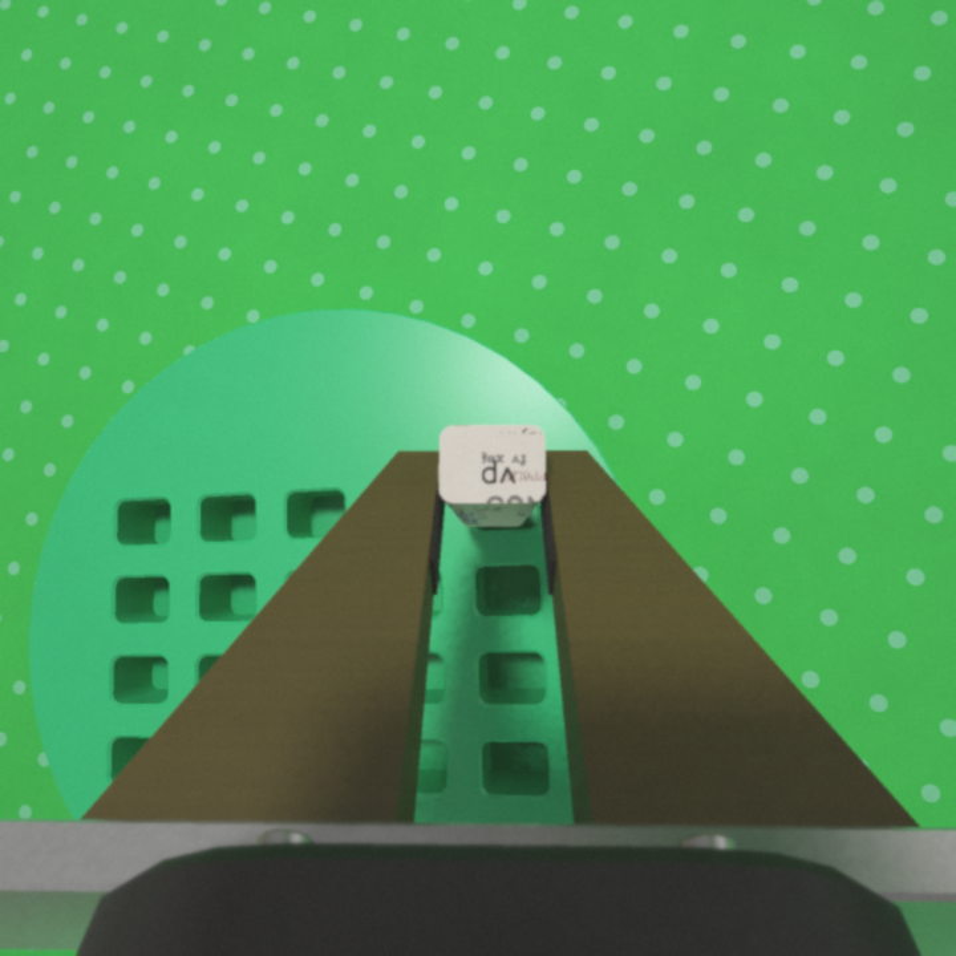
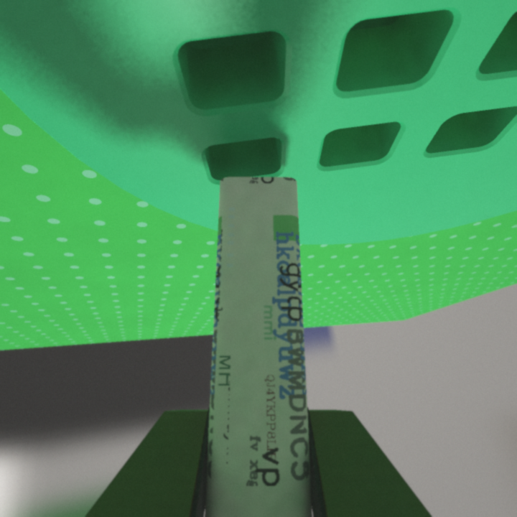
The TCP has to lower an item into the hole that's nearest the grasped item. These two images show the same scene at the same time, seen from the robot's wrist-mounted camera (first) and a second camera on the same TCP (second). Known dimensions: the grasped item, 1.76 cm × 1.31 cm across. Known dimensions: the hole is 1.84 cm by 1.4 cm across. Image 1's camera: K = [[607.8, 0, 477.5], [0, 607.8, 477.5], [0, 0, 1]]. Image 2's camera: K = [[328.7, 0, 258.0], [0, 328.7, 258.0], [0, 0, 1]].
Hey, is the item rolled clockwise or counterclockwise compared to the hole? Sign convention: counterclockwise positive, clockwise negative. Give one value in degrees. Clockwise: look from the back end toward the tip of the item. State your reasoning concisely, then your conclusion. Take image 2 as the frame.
Across its tip, its midline runs from (221,192) to (295,192)
Matched to the hole, that would run from (222,193) to (295,191)
So it's rolled about 2° clockwise
Final answer: -2
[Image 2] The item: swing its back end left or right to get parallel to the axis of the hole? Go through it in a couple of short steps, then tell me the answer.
Tip at (258,192)
50 mm back along its center line: (258,423)
If it were straight, that would be at (293,422)
The difference has a component of 34.9 px left
At about 5.36 px/mm, that's 34.9 / 5.36 = 6.5 mm
Its back end leans asin(6.5 / 50) = 7° that way, so its tip points right
Final answer: right
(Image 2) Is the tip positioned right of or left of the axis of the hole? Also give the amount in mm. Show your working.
Tip at (258,192), hole at (245,163)
Gap along the axis ≈ 8.6 mm
Pushed straight in, it lands at (254,163)
Its miss has a component of 8.8 px right
Scale that way ≈ 4.02 px/mm
Offset = 8.8 / 4.02 = 2.2 mm
Final answer: 2.2 mm right
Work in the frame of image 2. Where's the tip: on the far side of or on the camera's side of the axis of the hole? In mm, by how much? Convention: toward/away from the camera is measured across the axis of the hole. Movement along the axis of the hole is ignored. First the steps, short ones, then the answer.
Tip at (258,192), hole at (245,163)
Gap along the axis ≈ 8.6 mm
Pushed straight in, it lands at (254,163)
Its miss has a component of 1.4 px away from the camera
Scale that way ≈ 2.56 px/mm
Offset = 1.4 / 2.56 = 0.5 mm
Final answer: 0.5 mm to the far side
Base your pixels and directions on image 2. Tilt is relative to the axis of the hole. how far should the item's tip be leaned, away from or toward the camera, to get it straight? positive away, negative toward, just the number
+2°
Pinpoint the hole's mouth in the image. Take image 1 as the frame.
(503,505)
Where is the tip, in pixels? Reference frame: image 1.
(492,502)
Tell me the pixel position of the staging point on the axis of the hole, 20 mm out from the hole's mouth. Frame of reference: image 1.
(495,501)
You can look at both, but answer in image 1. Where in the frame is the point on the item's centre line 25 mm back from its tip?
(492,491)
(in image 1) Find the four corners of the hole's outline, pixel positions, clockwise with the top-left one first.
(471,482), (535,479), (537,528), (473,531)
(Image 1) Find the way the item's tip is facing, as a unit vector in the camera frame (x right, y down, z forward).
[0.02, 0.14, 0.99]
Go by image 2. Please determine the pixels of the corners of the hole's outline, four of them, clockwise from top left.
(202,149), (282,138), (281,175), (212,184)
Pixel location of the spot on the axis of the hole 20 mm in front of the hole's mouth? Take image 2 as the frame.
(255,235)
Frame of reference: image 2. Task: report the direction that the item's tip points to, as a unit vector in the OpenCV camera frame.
[0.00, -0.94, 0.34]
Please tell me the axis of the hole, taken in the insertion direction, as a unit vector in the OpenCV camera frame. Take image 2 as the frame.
[-0.13, -0.92, 0.37]
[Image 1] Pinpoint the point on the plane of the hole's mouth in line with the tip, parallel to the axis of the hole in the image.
(496,504)
